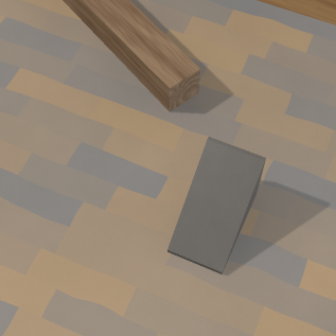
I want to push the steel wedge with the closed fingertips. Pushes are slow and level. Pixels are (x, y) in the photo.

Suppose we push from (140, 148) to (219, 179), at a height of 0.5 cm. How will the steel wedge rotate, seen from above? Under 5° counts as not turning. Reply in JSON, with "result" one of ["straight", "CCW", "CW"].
{"result": "CW"}

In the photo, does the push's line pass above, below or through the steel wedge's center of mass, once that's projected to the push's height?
Above it

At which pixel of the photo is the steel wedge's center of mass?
(219, 199)

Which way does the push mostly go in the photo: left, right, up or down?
right
